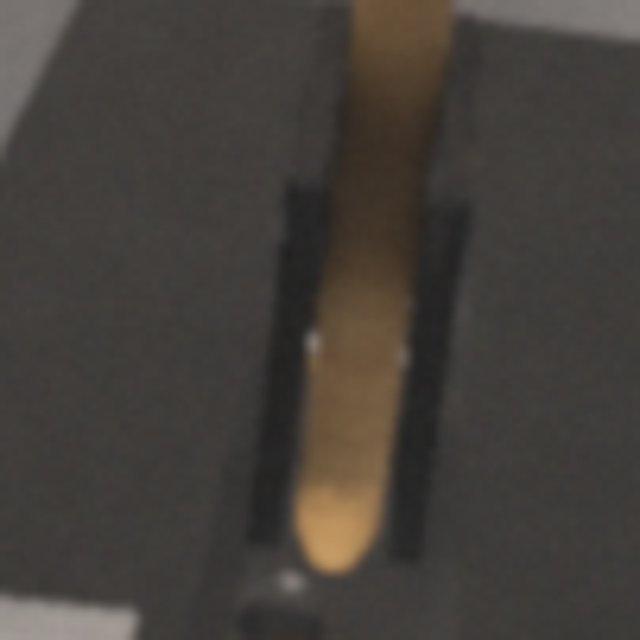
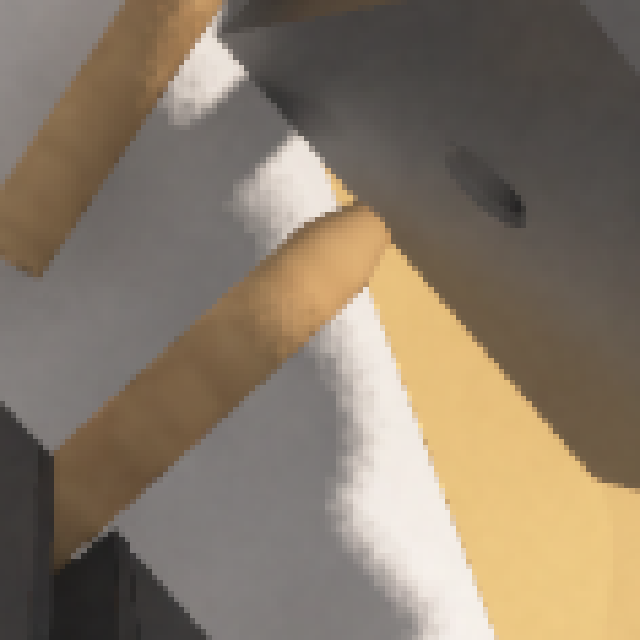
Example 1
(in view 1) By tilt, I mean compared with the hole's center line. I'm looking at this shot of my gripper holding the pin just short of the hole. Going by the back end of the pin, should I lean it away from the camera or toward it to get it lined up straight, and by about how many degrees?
Toward the camera, 2°

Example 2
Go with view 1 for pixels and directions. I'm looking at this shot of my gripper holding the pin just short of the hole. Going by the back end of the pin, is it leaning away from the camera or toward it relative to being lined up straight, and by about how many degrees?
Away from the camera, 2°

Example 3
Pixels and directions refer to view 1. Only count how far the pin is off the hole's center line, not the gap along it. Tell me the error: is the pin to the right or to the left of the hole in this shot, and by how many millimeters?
To the right, 3 millimeters

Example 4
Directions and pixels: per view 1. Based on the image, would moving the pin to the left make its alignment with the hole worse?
No

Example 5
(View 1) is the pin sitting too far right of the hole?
yes

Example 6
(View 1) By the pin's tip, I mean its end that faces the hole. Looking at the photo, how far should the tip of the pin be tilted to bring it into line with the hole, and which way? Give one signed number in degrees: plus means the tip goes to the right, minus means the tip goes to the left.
3°

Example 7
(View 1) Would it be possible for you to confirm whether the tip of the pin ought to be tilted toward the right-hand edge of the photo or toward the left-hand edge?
It ought to be tilted toward the right-hand edge.

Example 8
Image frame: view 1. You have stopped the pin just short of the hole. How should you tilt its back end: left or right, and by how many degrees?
Left, 3°

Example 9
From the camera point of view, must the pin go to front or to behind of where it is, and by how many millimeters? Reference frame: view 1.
To front, 1 mm
